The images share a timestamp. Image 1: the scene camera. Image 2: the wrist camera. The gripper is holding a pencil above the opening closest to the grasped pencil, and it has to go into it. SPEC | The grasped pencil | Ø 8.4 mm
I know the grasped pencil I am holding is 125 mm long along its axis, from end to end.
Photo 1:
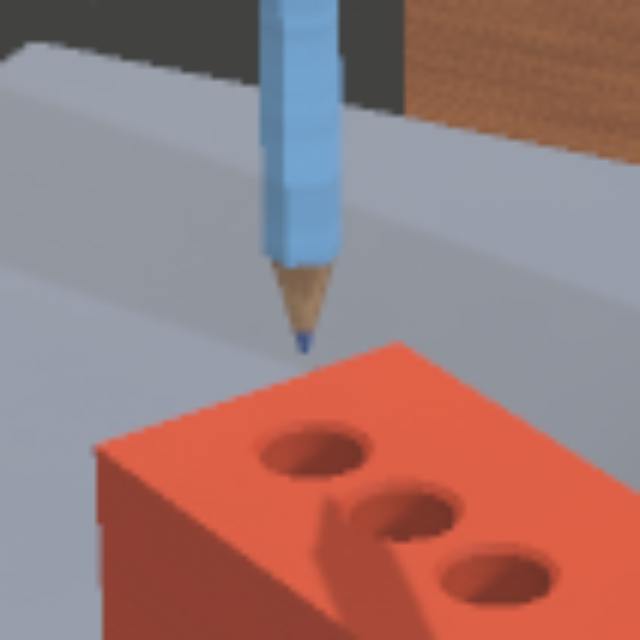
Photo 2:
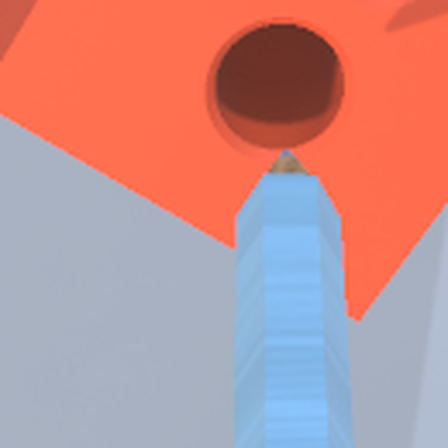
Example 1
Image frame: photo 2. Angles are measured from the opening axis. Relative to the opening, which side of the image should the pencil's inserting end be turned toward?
Left
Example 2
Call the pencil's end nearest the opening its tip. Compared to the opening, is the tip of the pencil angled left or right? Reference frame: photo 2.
Right.
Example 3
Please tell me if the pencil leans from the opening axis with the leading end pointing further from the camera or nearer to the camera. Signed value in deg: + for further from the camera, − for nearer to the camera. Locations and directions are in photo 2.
0
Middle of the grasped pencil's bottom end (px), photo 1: [304, 353]
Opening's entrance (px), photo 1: [312, 448]
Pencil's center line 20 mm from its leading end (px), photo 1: [301, 179]
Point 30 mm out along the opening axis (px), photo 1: [307, 195]
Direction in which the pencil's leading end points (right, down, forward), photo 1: [0.02, 0.90, 0.43]
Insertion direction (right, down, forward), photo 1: [0.02, 0.88, 0.47]
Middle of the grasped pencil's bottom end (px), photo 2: [287, 154]
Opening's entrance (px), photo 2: [280, 91]
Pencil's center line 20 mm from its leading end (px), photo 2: [289, 264]
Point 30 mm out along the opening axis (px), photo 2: [298, 244]
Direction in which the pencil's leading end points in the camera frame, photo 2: [0.03, -0.64, 0.77]
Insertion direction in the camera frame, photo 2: [-0.01, -0.63, 0.77]
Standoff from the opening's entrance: 11.4 mm
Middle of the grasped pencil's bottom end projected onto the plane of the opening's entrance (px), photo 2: [280, 100]
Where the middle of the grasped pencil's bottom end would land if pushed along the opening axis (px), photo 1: [306, 447]
